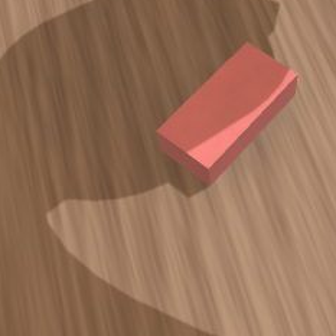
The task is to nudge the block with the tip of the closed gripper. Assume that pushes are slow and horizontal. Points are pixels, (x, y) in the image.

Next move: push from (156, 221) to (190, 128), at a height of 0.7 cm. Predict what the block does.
It slides, and turns clockwise by about 10° (seen from above).
